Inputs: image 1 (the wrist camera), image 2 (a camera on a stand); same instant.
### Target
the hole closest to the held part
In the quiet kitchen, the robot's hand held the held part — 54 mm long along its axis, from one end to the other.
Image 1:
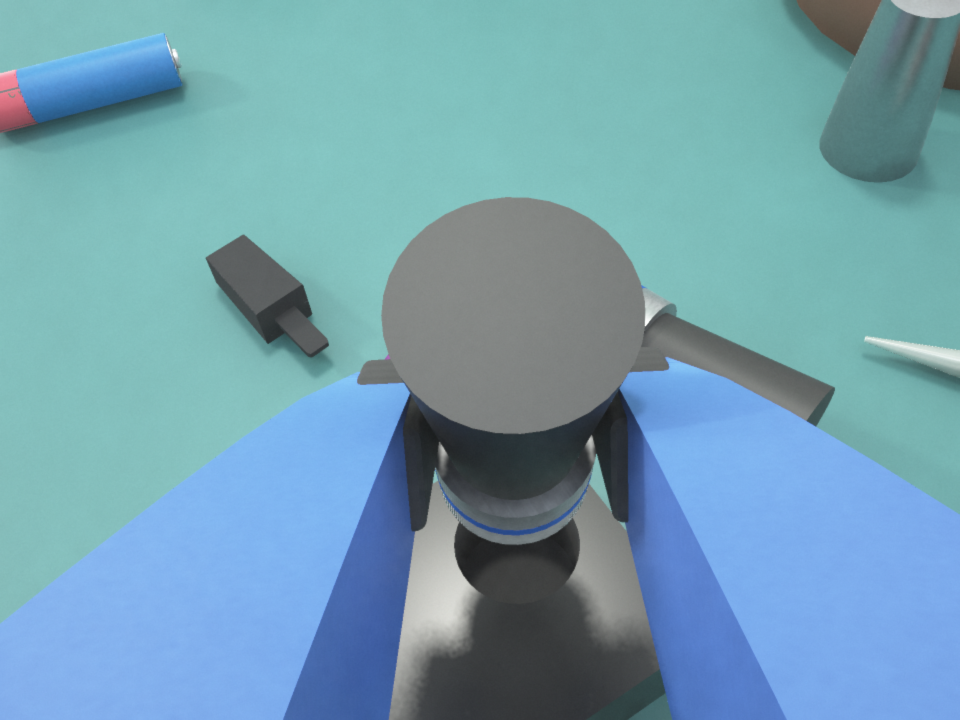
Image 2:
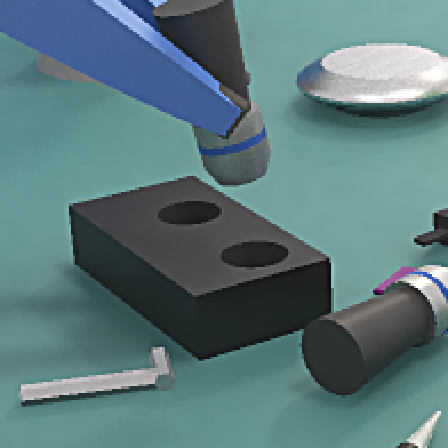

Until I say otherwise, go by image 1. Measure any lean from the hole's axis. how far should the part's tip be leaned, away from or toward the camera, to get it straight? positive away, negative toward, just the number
-12°
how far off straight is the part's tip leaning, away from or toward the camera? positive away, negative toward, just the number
+12°
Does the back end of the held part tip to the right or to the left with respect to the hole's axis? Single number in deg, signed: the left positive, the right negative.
-1
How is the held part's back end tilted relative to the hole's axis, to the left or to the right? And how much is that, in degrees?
Right, 1°
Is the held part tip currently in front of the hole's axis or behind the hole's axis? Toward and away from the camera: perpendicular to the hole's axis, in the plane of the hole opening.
In front
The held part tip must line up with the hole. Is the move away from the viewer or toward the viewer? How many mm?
Away, 1.9 mm
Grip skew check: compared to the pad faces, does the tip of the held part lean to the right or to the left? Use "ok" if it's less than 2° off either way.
ok
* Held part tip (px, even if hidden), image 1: [513, 480]
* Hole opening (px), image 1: [516, 542]
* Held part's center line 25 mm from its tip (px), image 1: [513, 420]
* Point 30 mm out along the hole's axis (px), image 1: [513, 453]
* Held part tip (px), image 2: [242, 175]
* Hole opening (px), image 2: [254, 254]
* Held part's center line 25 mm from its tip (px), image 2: [220, 97]
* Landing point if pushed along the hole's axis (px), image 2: [248, 254]
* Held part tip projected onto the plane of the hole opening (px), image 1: [516, 553]
